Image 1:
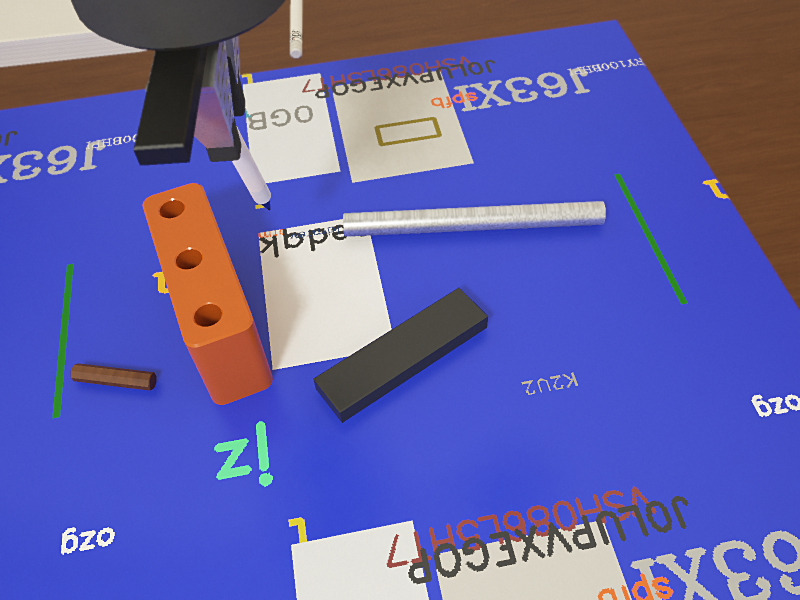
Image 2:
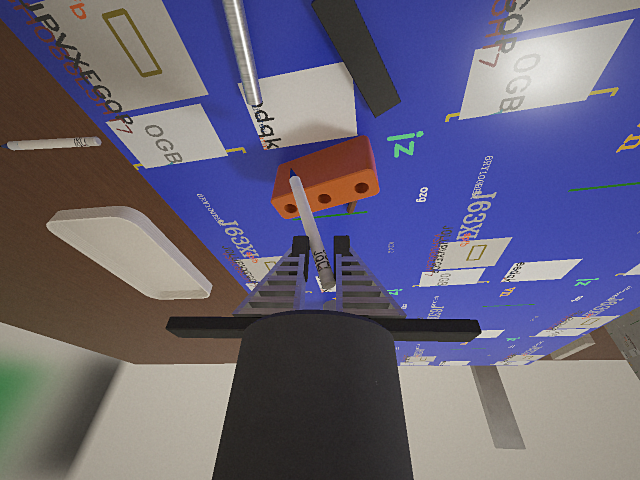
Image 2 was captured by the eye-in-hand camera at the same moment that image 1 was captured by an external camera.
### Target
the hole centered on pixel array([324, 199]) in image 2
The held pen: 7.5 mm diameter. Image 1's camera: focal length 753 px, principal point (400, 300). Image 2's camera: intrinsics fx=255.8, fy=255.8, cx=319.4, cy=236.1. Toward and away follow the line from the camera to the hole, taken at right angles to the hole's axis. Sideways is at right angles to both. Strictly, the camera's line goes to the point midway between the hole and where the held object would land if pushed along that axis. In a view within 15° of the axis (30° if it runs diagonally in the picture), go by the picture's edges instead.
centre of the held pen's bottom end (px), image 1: (269, 209)
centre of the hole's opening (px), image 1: (188, 258)
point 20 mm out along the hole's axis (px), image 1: (175, 225)
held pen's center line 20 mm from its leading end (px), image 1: (257, 188)
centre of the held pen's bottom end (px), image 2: (290, 168)
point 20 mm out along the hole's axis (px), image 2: (323, 217)
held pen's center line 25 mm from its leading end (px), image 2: (298, 192)
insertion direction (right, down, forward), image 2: [0.03, -0.78, 0.62]
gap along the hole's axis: 2 mm
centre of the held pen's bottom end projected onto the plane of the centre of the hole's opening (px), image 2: (291, 166)
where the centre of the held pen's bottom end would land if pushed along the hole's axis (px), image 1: (270, 213)
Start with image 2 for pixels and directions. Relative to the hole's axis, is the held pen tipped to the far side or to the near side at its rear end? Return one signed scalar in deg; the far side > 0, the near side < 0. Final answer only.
0
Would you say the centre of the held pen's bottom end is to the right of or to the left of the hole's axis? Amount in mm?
27 mm left
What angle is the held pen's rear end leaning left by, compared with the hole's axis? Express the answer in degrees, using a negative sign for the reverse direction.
-18
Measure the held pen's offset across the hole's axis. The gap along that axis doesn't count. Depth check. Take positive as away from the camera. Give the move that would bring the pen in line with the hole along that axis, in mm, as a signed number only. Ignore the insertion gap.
+29
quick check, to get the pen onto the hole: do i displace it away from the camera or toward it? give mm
away from the camera, 29 mm
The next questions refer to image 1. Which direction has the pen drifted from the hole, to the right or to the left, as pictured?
It has drifted to the right.
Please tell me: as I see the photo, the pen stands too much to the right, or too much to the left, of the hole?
Too much to the right
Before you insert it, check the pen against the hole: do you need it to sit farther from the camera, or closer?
Closer
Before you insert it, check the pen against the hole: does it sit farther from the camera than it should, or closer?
Farther
